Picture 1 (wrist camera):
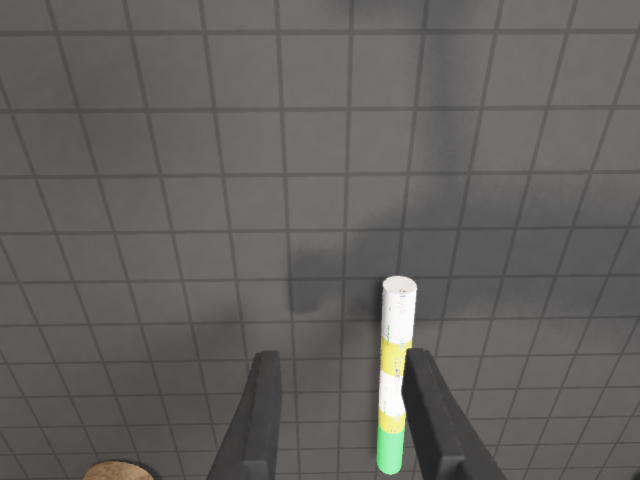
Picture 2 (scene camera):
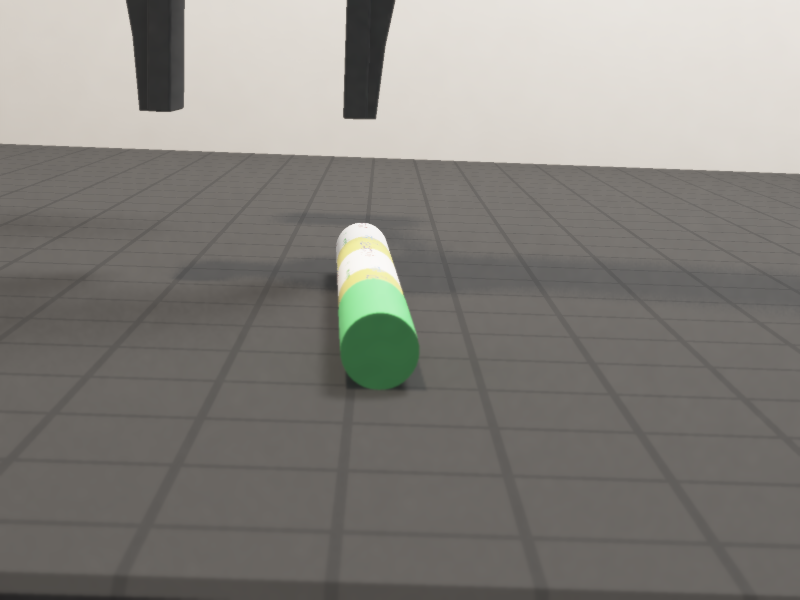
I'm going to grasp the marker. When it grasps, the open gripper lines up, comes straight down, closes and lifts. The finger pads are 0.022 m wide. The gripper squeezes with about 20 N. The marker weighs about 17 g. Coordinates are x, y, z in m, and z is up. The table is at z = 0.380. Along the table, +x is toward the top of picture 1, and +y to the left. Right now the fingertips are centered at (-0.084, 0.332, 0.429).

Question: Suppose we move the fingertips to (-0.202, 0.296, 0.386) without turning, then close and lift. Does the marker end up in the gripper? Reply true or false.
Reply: true

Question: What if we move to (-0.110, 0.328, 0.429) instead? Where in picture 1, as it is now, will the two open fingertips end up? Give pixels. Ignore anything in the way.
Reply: (293, 416) and (406, 414)

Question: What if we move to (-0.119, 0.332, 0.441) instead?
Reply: (282, 455) and (400, 453)
